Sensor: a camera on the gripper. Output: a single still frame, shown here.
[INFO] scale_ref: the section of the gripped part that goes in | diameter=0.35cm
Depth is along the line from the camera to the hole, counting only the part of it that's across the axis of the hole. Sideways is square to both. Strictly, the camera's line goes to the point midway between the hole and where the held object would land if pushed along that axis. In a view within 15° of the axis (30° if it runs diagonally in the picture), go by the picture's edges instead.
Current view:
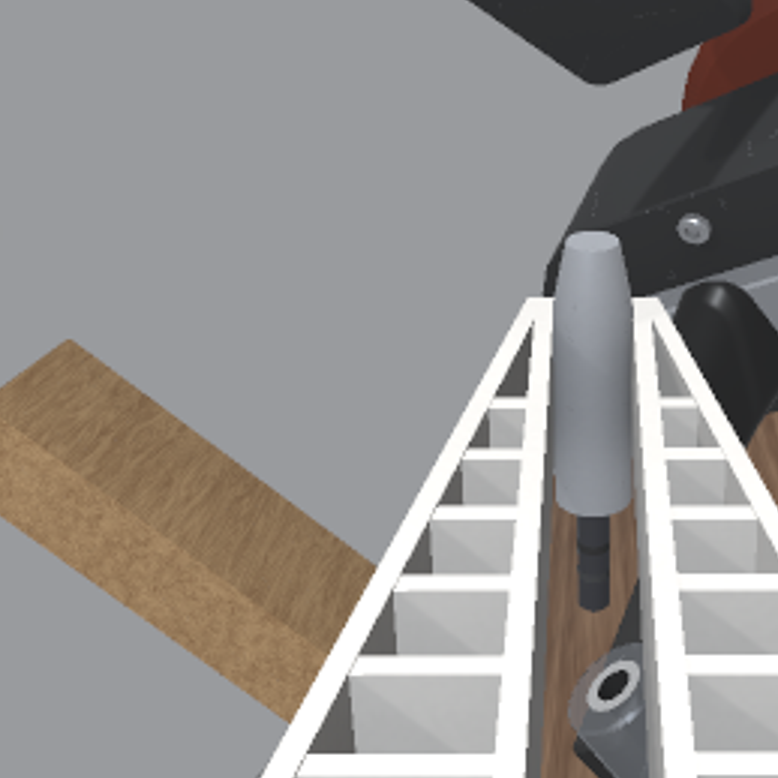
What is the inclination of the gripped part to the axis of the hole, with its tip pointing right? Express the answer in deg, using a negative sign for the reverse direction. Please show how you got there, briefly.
Tip at [594, 605]
30 mm back along its center line: [593, 359]
If it were straight, that would be at [431, 405]
The difference has a component of 151.0 px right
At about 9.94 px/mm, that's 151.0 / 9.94 = 15.2 mm
Its tail end leans asin(15.2 / 30) = 30° that way, so its tip points left
So: -30
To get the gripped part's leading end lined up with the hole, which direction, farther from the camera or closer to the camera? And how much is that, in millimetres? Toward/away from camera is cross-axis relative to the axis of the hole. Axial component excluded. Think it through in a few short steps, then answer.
Tip at [594, 605], hole at [613, 685]
Gap along the axis ≈ 4.3 mm
Pushed straight in, it lands at [615, 631]
Its miss has a component of 39.0 px farther from the camera
Scale that way ≈ 5.26 px/mm
Offset = 39.0 / 5.26 = 7.4 mm
So: closer, 7.4 mm
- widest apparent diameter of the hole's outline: 39 px
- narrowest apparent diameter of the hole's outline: 22 px
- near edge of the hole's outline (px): [620, 694]
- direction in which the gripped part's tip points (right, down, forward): [0.01, 0.92, 0.40]
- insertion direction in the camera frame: [0.55, 0.76, 0.35]
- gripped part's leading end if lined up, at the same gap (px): [591, 658]
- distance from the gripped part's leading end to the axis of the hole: 8.3 mm
